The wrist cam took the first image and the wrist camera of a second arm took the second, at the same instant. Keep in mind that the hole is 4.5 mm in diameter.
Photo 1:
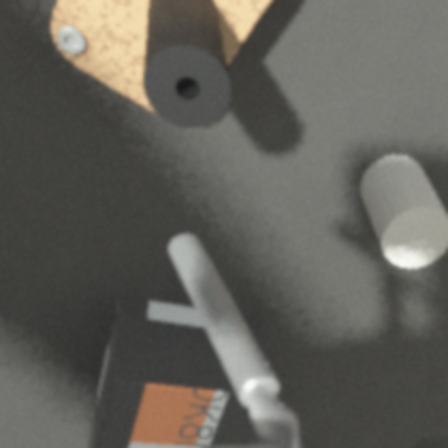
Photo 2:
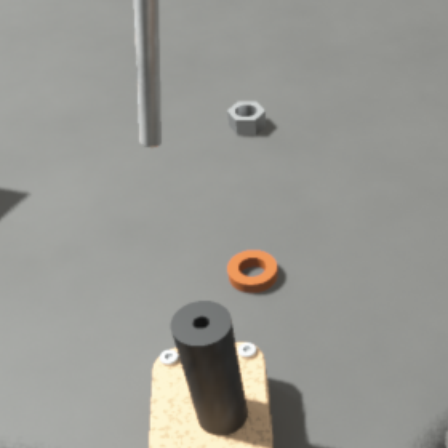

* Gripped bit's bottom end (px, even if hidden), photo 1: [184, 246]
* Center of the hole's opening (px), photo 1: [187, 88]
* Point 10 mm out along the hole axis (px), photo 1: [188, 111]
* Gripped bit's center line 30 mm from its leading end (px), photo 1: [261, 396]
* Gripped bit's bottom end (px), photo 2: [150, 143]
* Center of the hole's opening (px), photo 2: [201, 322]
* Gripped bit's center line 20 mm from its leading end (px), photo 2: [147, 34]
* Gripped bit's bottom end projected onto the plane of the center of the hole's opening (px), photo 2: [195, 323]
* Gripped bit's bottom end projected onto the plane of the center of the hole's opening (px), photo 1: [179, 84]
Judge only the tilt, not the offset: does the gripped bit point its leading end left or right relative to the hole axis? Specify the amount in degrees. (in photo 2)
Left, 11°
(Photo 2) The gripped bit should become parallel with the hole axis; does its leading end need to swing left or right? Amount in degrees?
Right, 11°
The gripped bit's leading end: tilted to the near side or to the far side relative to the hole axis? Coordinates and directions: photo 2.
Near side
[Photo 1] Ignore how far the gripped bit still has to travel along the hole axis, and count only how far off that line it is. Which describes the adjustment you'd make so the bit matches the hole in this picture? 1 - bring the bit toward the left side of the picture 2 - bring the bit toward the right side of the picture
2
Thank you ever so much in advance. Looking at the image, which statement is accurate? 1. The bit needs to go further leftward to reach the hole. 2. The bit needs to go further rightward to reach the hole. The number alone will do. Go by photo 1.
2
